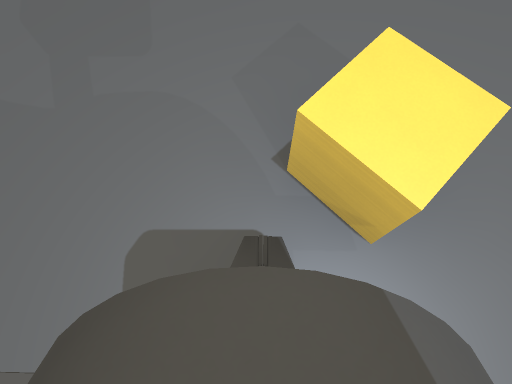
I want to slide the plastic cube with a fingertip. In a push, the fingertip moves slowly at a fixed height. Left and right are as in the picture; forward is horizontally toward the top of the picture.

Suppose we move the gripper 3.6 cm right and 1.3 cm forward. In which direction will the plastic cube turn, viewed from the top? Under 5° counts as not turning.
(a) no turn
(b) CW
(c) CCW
c

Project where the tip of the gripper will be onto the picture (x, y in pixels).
(371, 203)

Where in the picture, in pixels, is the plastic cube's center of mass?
(379, 144)

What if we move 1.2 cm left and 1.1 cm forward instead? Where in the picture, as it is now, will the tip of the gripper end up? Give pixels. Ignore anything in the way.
(225, 208)
